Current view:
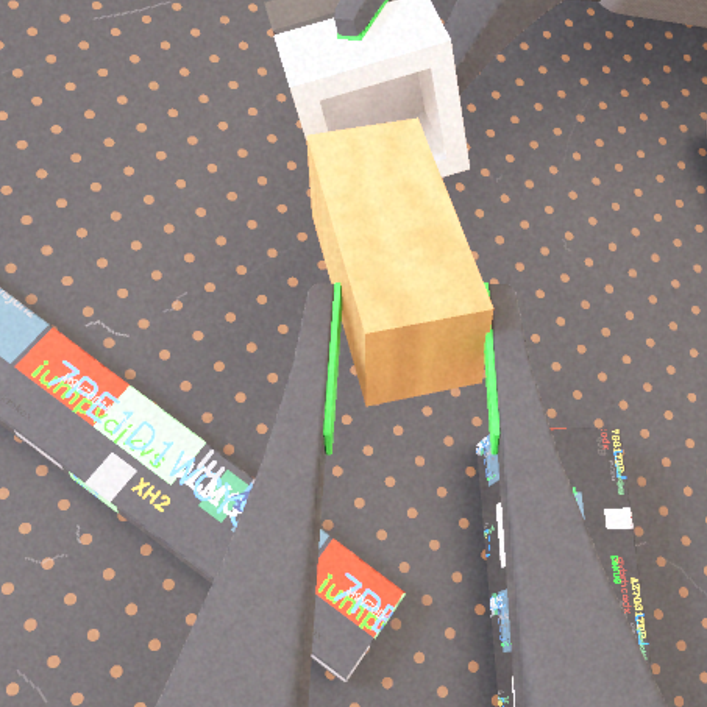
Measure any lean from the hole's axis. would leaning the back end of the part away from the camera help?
no

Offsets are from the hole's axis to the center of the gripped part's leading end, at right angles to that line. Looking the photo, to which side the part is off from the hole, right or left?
Left

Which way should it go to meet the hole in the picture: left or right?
Right

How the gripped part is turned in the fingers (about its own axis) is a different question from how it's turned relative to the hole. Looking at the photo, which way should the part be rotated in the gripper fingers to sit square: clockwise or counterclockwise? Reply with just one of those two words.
counterclockwise

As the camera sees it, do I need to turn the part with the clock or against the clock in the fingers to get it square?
against

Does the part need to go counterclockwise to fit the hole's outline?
Yes
